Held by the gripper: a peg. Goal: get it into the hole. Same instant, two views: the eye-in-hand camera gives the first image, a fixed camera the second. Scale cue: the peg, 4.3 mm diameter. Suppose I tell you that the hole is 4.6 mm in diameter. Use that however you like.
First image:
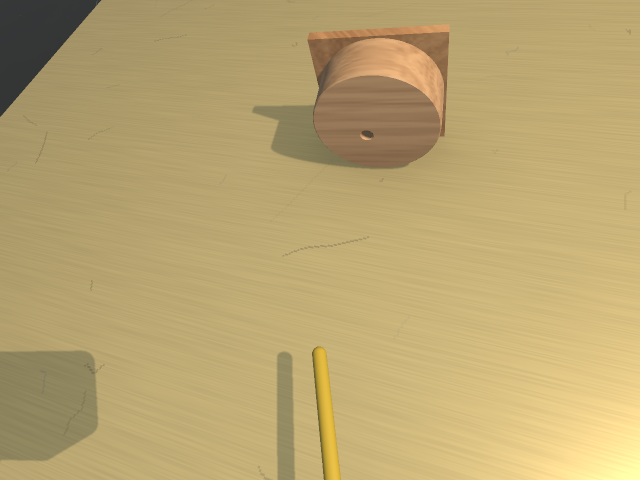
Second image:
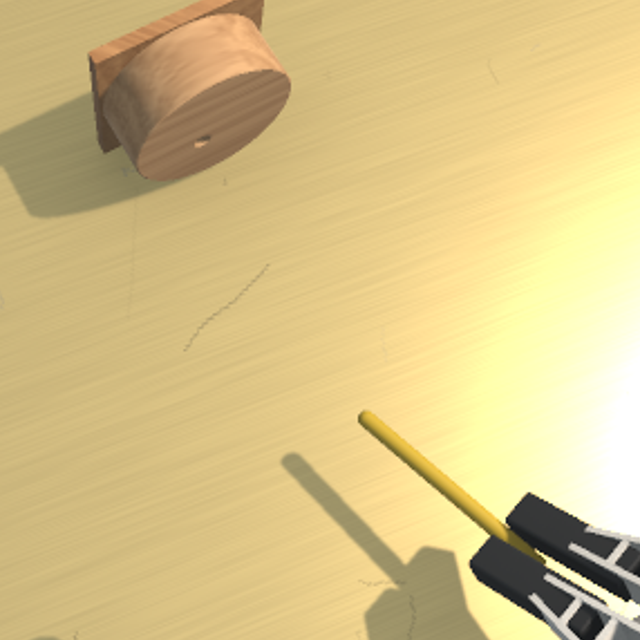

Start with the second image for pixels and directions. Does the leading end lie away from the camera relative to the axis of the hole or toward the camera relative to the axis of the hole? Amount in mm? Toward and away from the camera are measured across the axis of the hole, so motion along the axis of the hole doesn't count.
Toward, 1.9 mm
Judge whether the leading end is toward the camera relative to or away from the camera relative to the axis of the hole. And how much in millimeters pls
Toward, 1.9 mm
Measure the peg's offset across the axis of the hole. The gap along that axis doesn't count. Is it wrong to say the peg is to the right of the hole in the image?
Yes
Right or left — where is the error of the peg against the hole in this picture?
Left
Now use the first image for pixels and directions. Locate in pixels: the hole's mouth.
(366, 135)
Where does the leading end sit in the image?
(318, 347)
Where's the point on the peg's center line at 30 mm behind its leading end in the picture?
(329, 453)
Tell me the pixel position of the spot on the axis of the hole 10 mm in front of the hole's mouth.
(363, 154)
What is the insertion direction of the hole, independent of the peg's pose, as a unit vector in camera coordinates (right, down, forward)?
[0.18, -0.85, 0.49]
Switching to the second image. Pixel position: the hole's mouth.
(202, 141)
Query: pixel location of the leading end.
(359, 413)
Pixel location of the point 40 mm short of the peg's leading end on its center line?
(486, 521)
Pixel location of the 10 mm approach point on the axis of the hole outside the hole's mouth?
(220, 169)
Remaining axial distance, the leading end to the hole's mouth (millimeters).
86.8 mm
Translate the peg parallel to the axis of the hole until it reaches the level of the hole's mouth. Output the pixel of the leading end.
(192, 143)
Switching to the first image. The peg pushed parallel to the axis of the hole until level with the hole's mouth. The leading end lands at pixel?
(358, 133)
